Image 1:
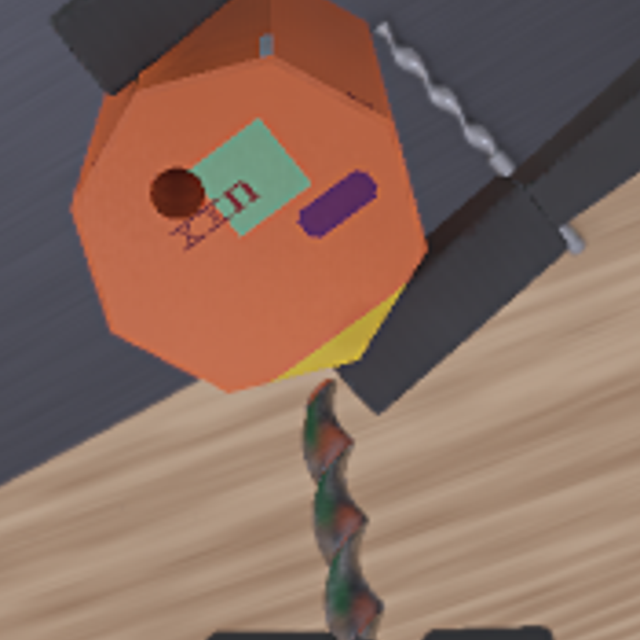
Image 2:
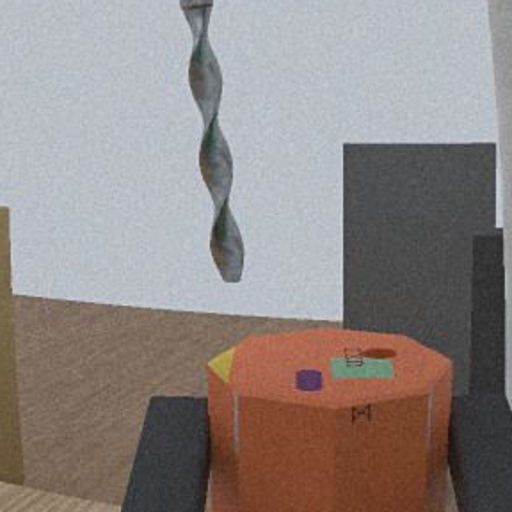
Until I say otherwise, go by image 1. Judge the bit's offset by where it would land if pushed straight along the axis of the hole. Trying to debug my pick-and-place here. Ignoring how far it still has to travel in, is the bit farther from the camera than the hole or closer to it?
Farther
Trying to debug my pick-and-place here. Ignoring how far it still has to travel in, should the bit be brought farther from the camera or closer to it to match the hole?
Closer
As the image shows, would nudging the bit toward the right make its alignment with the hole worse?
Yes
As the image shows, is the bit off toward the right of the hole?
Yes
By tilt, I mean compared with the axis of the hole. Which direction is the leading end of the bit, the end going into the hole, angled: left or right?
left
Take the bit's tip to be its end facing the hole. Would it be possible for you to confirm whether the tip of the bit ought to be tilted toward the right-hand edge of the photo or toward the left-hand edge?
It ought to be tilted toward the right-hand edge.
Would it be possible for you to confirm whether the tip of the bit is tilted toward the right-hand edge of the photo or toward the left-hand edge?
It is tilted toward the left-hand edge.
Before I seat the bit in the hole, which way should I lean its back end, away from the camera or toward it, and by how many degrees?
Toward the camera, by 7 degrees.
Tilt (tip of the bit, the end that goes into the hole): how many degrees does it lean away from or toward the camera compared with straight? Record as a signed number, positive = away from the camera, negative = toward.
-7°
